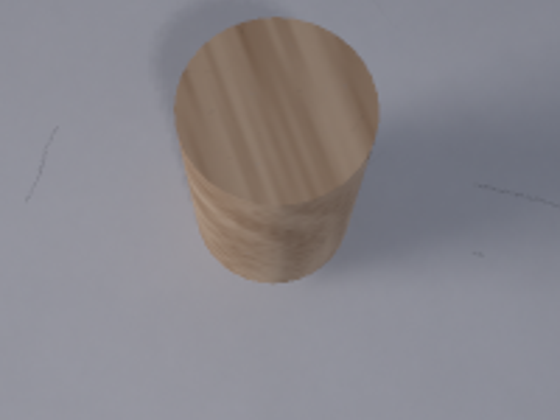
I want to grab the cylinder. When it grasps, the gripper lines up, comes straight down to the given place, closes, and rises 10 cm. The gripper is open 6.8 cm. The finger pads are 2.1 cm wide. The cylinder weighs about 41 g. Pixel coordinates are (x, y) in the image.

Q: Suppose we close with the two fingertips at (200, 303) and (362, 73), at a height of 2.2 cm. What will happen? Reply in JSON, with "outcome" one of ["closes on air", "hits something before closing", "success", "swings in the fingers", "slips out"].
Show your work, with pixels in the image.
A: Way in: clear.
The fingers overlap it by 3.4 cm from their tips.
Width at the pads: 3.8 cm
Once gripped, the pads press on it head-on.
Weight: about 41 g
Center of mass: (274, 166), 0.3 cm horizontally from the middle of where it's gripped
The pads can hold that.
Answer: {"outcome": "success"}
